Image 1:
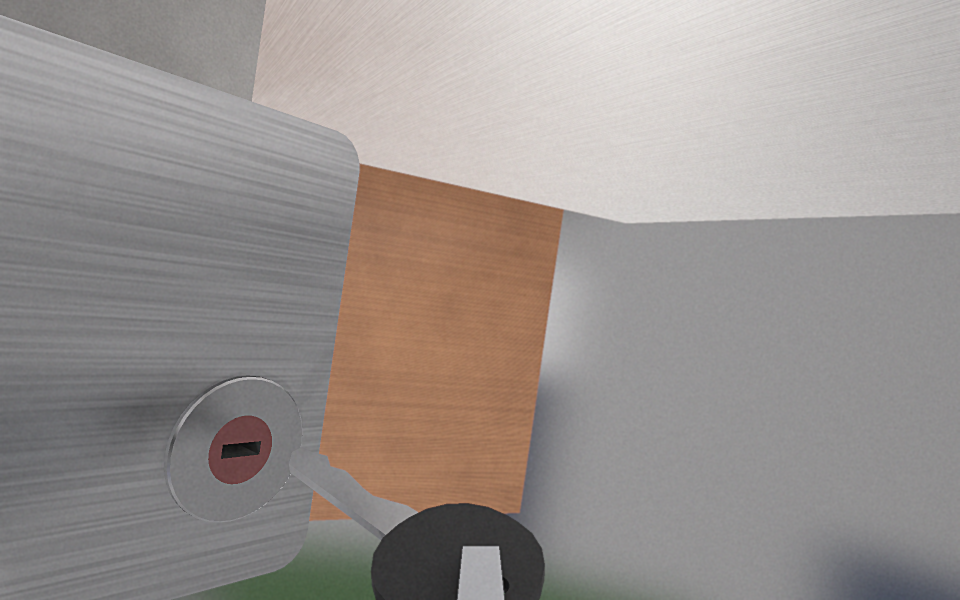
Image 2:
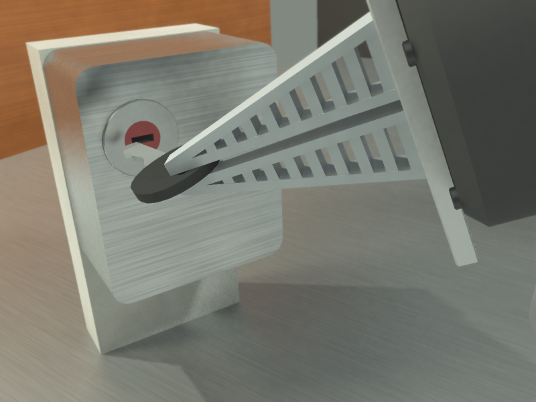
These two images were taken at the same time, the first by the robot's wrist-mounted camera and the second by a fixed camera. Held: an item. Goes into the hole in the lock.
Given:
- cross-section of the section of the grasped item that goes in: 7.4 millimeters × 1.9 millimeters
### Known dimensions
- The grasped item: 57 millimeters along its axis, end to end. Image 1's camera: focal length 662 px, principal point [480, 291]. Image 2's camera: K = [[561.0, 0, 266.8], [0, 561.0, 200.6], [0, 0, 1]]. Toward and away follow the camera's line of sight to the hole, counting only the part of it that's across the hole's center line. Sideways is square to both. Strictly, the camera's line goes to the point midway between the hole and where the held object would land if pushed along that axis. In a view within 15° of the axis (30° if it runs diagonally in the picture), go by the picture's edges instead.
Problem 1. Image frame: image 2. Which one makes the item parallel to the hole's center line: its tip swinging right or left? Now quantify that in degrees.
left, 0.3°
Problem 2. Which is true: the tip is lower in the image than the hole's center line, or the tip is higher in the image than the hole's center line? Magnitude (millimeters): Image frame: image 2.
lower, 0.6 mm
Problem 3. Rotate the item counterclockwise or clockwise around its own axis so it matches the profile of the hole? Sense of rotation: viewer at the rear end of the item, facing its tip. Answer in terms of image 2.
clockwise
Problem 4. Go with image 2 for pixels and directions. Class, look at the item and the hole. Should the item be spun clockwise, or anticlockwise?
clockwise
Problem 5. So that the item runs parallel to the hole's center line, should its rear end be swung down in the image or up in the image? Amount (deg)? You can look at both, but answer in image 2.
down, 7.4°
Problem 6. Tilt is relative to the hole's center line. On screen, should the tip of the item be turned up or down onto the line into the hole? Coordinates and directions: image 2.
up
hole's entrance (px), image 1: [241, 449]
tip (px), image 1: [297, 453]
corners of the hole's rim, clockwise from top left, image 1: [222, 444], [261, 440], [259, 454], [220, 458]
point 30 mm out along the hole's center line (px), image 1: [338, 498]
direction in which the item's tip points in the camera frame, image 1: [-0.74, -0.24, 0.63]
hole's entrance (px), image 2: [142, 139]
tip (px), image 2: [126, 149]
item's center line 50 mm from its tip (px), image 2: [183, 173]
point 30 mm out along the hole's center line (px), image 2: [176, 162]
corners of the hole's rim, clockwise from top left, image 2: [131, 137], [153, 133], [154, 140], [132, 145]
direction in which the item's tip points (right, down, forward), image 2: [-0.52, -0.21, 0.83]
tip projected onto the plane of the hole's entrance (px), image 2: [120, 144]
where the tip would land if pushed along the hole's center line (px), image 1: [279, 445]
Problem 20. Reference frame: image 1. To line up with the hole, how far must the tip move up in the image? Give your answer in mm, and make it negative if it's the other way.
-3.8
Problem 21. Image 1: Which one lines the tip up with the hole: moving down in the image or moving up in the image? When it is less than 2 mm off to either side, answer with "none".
down
